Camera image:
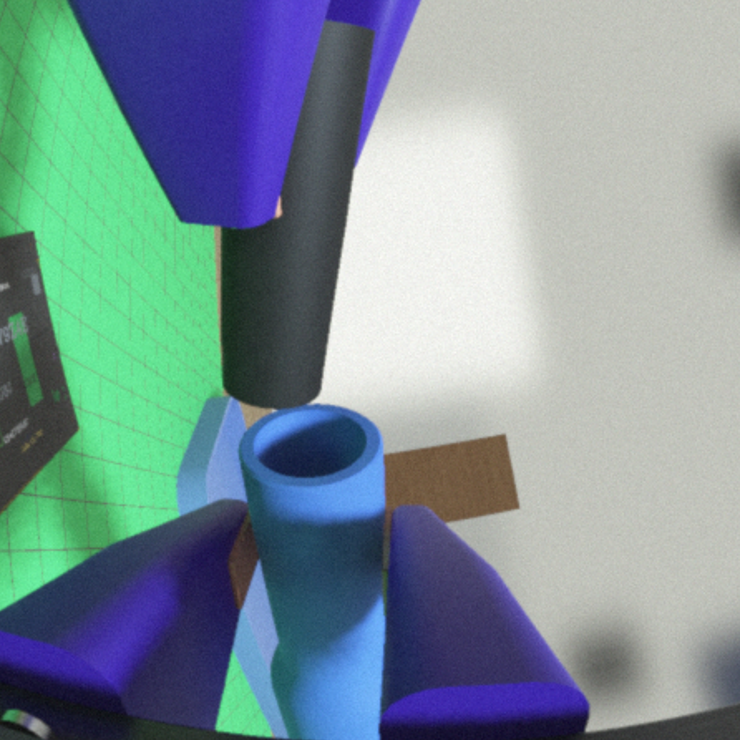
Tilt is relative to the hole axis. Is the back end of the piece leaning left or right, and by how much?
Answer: Right, 9°
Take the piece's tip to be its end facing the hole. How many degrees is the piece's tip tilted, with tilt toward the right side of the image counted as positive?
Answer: -9°
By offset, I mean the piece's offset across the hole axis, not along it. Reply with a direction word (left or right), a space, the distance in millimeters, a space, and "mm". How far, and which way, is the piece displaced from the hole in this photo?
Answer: left 4.0 mm
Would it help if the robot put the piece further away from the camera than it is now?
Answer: No
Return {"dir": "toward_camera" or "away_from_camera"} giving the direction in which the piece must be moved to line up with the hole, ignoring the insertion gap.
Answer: {"dir": "toward_camera"}
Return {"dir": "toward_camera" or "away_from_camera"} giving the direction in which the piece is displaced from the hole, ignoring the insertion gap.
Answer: {"dir": "away_from_camera"}
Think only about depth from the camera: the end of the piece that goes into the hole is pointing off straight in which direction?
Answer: Toward the camera
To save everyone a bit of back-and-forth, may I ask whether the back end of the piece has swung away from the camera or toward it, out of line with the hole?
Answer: Away
